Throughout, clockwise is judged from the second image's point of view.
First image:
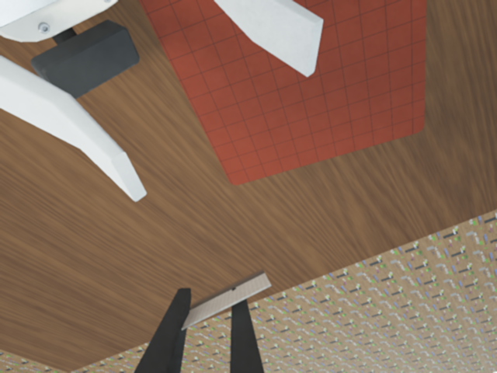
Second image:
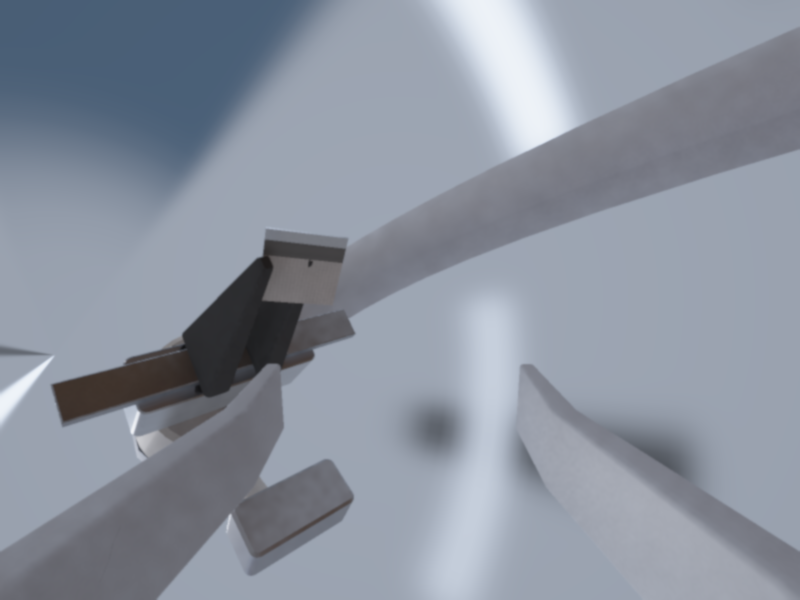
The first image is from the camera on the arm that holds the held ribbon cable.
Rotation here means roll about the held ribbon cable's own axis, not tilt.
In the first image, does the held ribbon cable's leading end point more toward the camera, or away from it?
away
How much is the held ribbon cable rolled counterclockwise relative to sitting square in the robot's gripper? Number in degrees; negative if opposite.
-25.9
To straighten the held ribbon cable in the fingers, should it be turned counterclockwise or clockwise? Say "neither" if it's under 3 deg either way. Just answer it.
counterclockwise
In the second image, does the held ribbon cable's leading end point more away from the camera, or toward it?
toward
